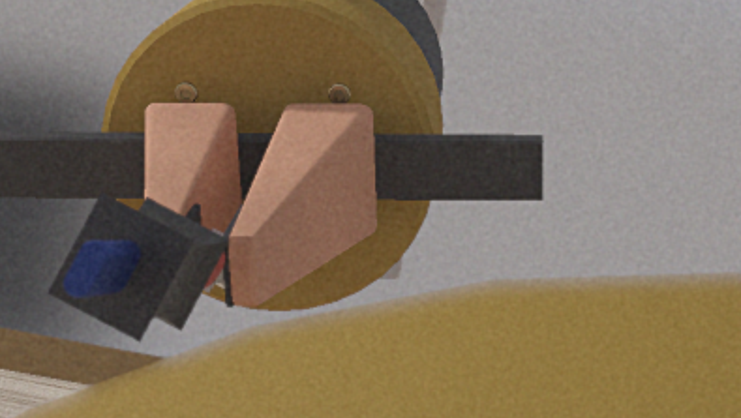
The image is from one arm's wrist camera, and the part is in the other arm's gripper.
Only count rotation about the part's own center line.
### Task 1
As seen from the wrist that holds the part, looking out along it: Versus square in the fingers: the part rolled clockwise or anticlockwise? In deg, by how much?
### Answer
27 deg anticlockwise
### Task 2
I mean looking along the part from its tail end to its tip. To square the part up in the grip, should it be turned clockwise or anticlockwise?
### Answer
clockwise
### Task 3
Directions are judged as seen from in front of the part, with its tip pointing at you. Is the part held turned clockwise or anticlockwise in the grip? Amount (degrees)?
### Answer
27 deg clockwise
